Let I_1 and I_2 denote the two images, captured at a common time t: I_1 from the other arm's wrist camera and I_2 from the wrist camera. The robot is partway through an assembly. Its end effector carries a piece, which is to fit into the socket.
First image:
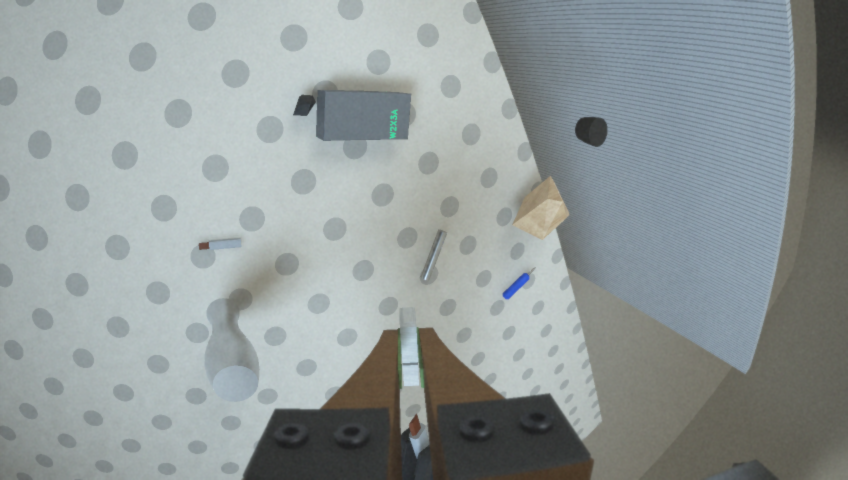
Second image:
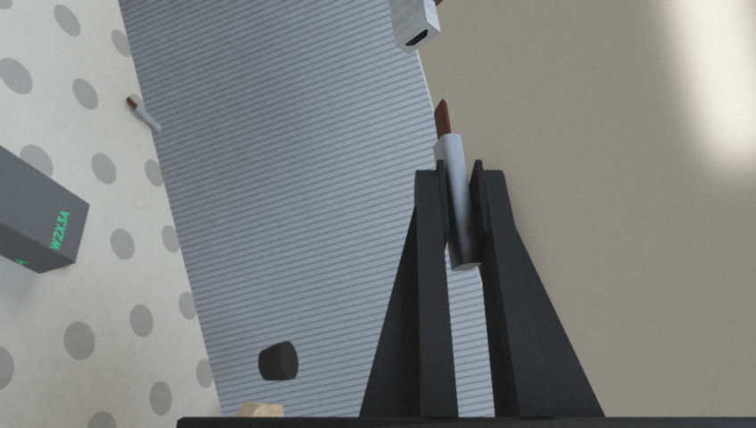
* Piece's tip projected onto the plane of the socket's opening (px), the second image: [427, 32]
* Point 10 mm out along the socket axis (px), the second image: [423, 73]
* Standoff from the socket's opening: 19.9 mm
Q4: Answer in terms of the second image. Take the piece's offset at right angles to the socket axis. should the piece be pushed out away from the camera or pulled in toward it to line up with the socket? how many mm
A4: pushed out away from the camera, 1.4 mm
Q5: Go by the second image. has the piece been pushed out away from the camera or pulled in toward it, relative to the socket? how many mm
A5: pulled in toward the camera, 1.4 mm
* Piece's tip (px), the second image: [440, 104]
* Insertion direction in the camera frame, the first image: [-0.02, -0.89, -0.46]
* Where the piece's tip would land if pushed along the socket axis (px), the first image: [411, 381]
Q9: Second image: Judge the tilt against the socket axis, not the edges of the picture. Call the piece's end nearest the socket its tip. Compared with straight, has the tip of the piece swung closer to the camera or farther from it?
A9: closer
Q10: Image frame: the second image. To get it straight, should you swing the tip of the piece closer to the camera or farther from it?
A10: farther
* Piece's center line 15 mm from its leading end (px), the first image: [419, 439]
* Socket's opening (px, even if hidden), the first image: [410, 375]
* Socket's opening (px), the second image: [417, 38]
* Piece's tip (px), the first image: [413, 419]
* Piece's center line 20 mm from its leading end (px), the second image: [455, 196]
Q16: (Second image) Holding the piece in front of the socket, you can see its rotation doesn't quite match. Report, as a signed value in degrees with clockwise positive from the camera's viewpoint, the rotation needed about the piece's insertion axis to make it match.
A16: +34.2 degrees
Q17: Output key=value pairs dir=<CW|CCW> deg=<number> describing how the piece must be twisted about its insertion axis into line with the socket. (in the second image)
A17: dir=CW deg=34.2
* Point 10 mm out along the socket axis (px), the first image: [412, 395]
